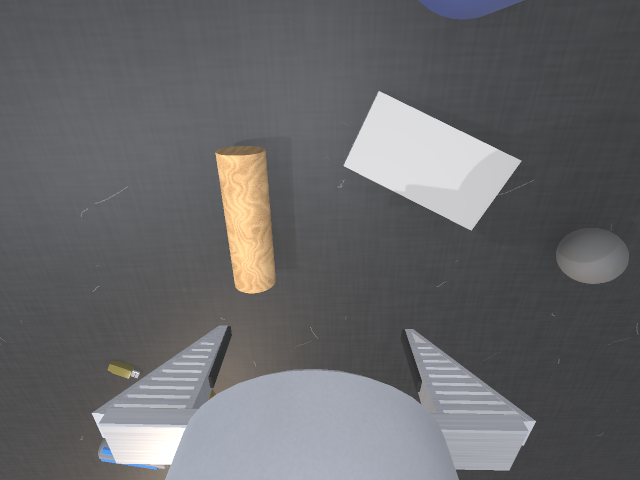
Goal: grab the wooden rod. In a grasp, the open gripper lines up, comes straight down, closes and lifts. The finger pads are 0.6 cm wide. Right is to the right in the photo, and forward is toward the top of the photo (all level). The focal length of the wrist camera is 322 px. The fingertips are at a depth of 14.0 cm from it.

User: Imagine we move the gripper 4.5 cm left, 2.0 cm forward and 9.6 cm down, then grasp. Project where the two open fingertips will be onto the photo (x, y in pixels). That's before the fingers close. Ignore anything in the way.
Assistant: (196, 207) and (306, 209)

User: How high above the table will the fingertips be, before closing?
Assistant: 1.8 cm

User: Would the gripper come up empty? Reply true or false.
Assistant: false

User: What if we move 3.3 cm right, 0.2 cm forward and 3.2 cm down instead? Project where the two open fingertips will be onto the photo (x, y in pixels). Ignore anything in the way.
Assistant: (309, 284) and (451, 287)

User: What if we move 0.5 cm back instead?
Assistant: (232, 339) and (399, 342)

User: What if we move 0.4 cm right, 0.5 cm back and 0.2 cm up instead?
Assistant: (241, 343) and (409, 346)

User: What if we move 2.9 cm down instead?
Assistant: (245, 291) and (388, 294)

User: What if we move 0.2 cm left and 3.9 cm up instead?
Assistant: (196, 412) and (421, 417)

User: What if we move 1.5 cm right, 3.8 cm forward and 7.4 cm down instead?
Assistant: (281, 193) and (406, 195)

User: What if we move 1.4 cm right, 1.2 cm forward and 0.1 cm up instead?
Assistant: (261, 309) and (438, 312)

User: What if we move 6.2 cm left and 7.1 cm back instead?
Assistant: (131, 431) and (269, 434)
